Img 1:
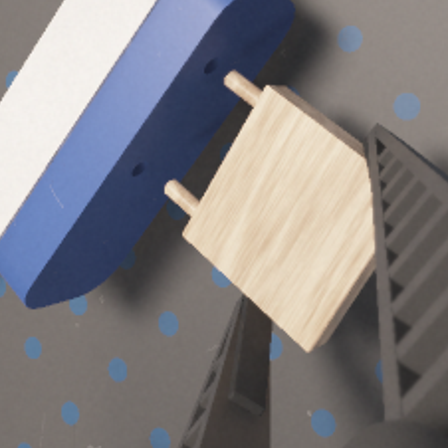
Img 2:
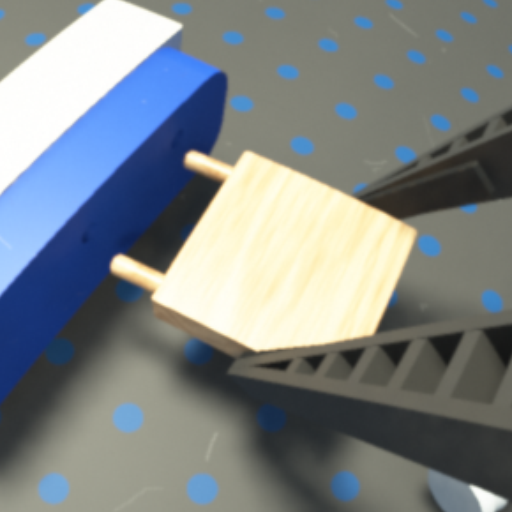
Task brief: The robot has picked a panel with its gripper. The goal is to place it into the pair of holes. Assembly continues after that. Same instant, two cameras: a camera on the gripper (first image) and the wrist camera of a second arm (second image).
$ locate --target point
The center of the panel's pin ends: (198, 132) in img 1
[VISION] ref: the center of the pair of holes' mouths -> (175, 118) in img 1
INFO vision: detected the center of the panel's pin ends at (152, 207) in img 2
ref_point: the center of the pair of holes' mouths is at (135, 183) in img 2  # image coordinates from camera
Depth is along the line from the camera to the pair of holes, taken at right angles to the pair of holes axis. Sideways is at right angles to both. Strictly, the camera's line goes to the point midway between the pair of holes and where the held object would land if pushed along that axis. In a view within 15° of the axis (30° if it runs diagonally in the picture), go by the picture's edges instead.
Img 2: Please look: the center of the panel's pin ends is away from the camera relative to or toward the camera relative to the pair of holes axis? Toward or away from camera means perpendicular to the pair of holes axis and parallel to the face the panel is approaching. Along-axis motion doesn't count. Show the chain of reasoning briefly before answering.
Img 2: leading end at (152, 207), pair of holes at (135, 183)
Img 1: leading end at (198, 132), pair of holes at (175, 118)
Let g be the gap along the axis, d the offset away from img 2's camera, and s the offset downward in img 2
s ≈ 3.1 mm
In img 2 it looks 6.2 mm out along the axis: 0.93 g + 0.37 d = 6.2
In img 1 it looks 1.8 mm across the axis (right is positive): 0.82 d - 0.58 s = 1.8
Solving: g = 4.9 mm, d = 4.4 mm
=> Away
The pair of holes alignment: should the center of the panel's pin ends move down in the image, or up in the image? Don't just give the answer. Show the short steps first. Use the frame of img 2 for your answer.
Leading end at (152, 207), pair of holes at (135, 183)
Gap along the axis ≈ 5.0 mm
Pushed straight in, it lands at (134, 197)
Its miss has a component of 13.3 px down in the image
Scale that way ≈ 4.33 px/mm
Offset = 13.3 / 4.33 = 3.1 mm
=> Up
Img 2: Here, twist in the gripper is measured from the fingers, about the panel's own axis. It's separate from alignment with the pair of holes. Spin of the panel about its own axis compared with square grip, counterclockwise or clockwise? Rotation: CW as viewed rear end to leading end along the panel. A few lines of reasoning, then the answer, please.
Across its leading end, its midline runs from (109, 270) to (191, 152)
Square in the fingers, that would run from (109, 268) to (191, 155)
So it's rolled about 3° counterclockwise
=> Counterclockwise
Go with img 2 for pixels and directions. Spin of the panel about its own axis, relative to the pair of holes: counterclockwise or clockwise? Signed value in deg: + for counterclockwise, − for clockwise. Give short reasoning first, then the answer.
Across its leading end, its midline runs from (109, 270) to (191, 152)
Matched to the pair of holes, that would run from (109, 268) to (191, 155)
So it's rolled about 3° counterclockwise
=> 3
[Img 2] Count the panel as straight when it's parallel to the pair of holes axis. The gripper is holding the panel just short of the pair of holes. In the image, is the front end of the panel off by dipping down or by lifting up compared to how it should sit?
down
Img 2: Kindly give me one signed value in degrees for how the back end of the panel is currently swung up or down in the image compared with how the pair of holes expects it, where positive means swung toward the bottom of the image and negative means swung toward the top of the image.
-6°
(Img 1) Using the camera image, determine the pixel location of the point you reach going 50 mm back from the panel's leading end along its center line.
(345, 255)
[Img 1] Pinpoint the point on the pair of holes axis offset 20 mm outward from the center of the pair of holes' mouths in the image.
(227, 170)
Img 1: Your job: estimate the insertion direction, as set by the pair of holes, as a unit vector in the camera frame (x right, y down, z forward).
[-0.70, -0.63, 0.34]
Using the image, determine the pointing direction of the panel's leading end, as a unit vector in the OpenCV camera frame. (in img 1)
[-0.73, -0.55, 0.40]
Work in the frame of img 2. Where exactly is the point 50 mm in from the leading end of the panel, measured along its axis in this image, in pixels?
(353, 302)
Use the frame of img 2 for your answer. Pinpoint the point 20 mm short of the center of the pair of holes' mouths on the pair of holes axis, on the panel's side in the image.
(210, 225)
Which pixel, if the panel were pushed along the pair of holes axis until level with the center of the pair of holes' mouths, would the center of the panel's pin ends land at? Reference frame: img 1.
(186, 119)
